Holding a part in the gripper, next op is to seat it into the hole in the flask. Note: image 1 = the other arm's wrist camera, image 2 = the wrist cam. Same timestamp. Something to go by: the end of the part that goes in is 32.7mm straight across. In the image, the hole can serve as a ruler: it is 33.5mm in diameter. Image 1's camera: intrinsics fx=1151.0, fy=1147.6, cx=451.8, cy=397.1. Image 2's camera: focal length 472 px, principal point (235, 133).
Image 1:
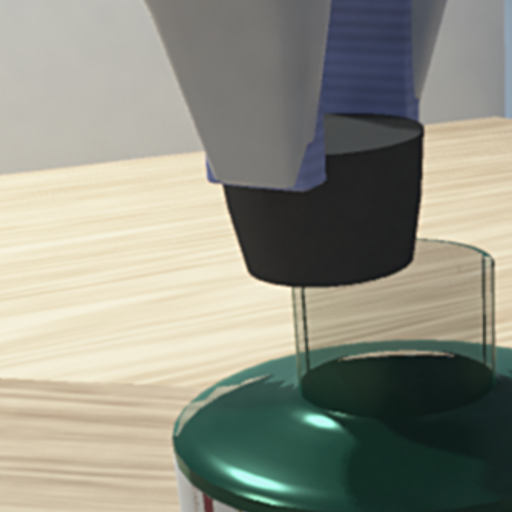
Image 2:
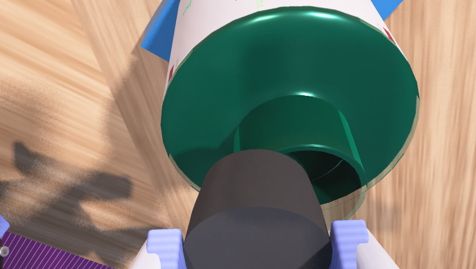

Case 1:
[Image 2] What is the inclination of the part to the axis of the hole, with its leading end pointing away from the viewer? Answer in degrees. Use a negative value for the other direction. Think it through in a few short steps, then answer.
If it were straight, the part would be seen about 46° from end-on
It's seen about 45° from end-on
Its tail end leans 46 - 45 = 1° toward the viewer, so its leading end points away from the viewer
Final answer: 1
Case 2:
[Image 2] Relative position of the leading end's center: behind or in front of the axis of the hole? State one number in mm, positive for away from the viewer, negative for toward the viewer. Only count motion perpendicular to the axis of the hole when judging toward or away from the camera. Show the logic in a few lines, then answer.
Image 2: leading end at (256, 189), hole at (301, 195)
Image 1: leading end at (330, 261), hole at (392, 261)
Let g be the gap along the axis, d the offset away from image 2's camera, and s the offset to the right in image 2
s ≈ -11.9 mm
In image 2 it looks -3.5 mm out along the axis: 0.73 g + 0.68 d + 0.04 s = -3.5
In image 1 it looks 0.5 mm out along the axis: 0.97 g - 0.07 d + 0.24 s = 0.5
Solving: g = 2.9 mm, d = -7.6 mm
Final answer: -7.6
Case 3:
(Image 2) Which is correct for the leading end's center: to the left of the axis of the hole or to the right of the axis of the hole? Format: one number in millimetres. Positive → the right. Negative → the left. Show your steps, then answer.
Leading end at (256, 189), hole at (301, 195)
Gap along the axis ≈ 2.9 mm
Pushed straight in, it lands at (255, 182)
Its miss has a component of 43.1 px to the left
Scale that way ≈ 3.62 px/mm
Offset = 43.1 / 3.62 = 11.9 mm
Final answer: -11.9
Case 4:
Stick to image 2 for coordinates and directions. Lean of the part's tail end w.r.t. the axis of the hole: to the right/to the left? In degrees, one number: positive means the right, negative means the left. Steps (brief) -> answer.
Leading end at (256, 189)
20 mm back along its center line: (257, 250)
If it were straight, that would be at (261, 250)
The difference has a component of 4.5 px to the left
At about 4.25 px/mm, that's 4.5 / 4.25 = 1.1 mm
Its tail end leans asin(1.1 / 20) = 3° that way, so its leading end points to the right
Final answer: -3
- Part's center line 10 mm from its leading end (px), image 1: (325, 204)
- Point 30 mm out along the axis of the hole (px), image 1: (385, 91)
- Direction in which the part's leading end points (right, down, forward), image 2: [0.03, -0.62, 0.78]
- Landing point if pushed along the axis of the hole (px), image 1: (331, 277)
